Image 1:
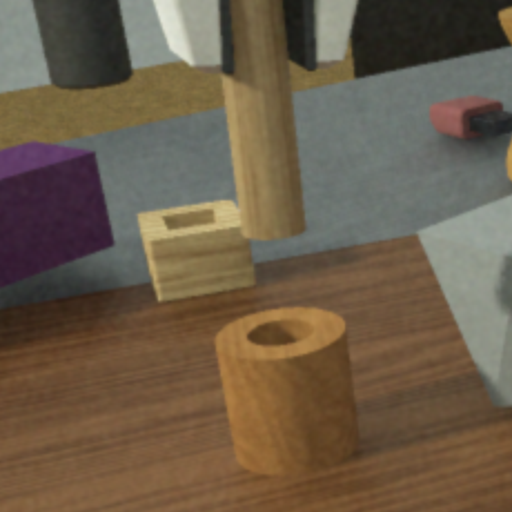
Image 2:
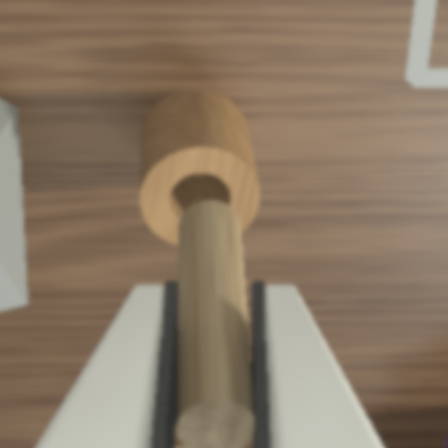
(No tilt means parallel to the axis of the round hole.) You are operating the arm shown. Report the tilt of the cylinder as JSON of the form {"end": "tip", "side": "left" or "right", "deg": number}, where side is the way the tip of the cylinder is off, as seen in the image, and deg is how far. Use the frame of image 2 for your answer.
{"end": "tip", "side": "right", "deg": 3}

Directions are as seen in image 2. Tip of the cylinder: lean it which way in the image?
Left

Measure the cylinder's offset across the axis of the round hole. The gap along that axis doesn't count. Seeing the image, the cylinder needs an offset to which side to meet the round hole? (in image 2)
The left

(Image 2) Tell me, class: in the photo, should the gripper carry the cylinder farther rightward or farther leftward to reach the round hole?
It should carry it farther leftward.

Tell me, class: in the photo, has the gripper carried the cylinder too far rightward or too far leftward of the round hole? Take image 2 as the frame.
It has carried it too far rightward.

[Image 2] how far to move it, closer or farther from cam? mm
farther, 7.9 mm

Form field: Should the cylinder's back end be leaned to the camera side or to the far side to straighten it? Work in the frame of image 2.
The back end should be leaned 2° to the camera side.

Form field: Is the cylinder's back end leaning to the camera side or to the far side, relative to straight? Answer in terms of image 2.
The back end leans 2° to the far side.
